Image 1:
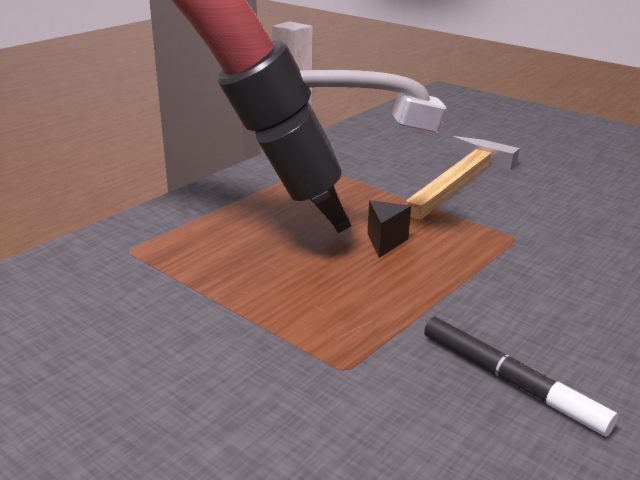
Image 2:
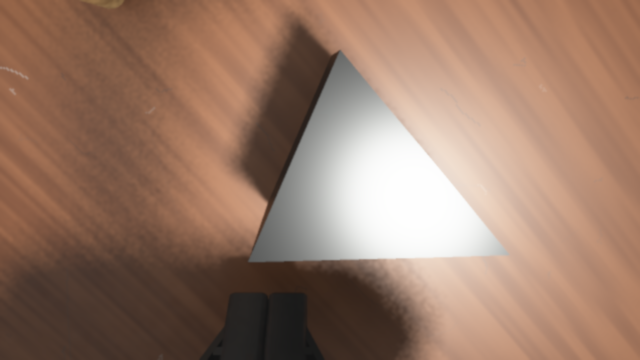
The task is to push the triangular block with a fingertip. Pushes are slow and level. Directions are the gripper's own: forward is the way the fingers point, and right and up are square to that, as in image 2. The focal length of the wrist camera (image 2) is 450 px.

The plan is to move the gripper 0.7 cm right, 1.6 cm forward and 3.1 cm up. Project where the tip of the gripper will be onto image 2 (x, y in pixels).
[297, 168]

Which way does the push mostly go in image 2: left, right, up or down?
up

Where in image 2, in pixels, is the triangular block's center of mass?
[357, 171]

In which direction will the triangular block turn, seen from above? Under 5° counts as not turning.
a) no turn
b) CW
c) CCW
b

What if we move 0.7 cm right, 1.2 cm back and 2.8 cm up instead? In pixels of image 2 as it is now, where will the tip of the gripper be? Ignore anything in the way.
[295, 278]

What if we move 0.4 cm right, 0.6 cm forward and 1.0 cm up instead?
[288, 261]

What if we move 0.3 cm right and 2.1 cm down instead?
[286, 353]
